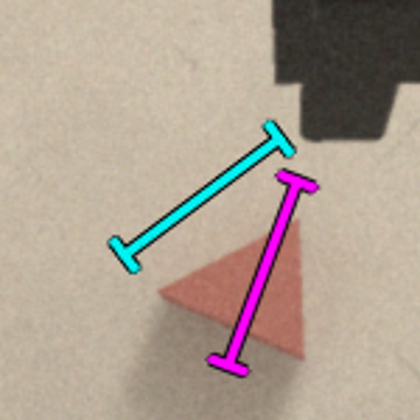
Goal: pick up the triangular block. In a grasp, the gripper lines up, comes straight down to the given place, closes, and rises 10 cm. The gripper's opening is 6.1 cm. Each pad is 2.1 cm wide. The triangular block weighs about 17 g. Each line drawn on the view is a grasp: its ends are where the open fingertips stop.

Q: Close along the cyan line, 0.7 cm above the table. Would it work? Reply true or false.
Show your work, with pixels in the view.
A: Open fingertips: (124, 255) and (279, 138)
Way in: clear.
Between the pads: nothing. They close 0.7 cm to the side of it.
Answer: false
